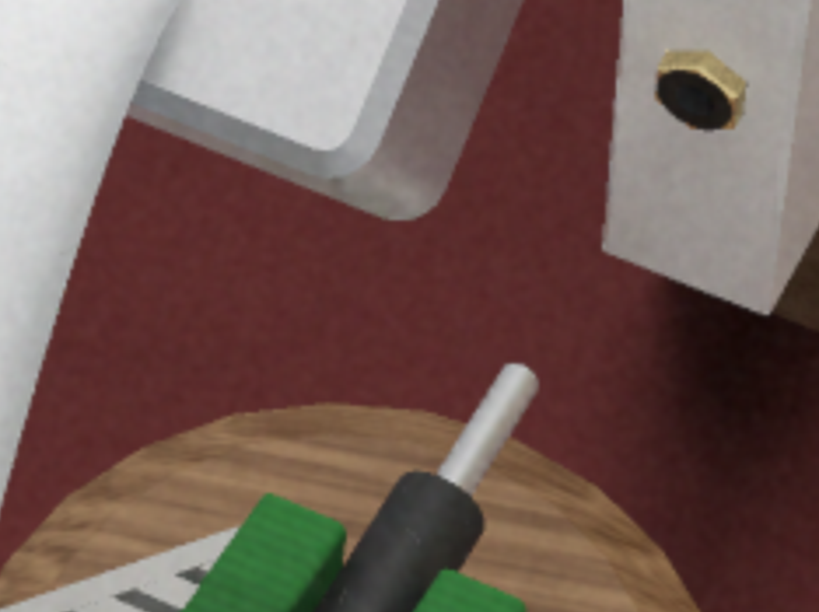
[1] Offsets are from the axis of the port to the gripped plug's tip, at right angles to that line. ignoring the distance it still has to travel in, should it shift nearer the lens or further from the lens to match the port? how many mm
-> further from the lens, 2.9 mm
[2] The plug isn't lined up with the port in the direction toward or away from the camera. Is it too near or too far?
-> Too near
